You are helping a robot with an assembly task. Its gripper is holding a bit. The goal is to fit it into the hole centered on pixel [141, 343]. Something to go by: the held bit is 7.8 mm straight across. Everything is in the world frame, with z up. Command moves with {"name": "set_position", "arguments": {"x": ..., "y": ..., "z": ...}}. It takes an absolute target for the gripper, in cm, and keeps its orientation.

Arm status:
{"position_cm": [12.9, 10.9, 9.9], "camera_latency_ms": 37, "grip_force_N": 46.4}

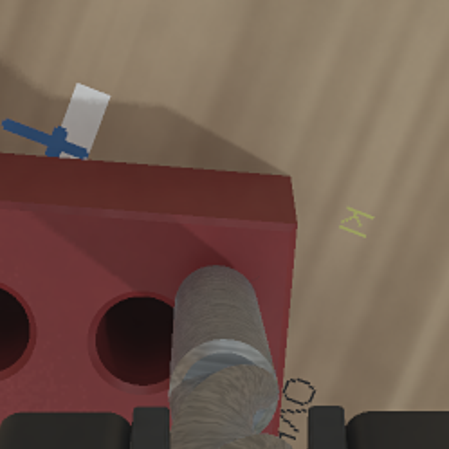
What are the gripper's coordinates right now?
[12.9, 10.9, 9.9]

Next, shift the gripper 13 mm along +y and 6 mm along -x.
{"name": "set_position", "arguments": {"x": 12.3, "y": 12.2, "z": 9.9}}
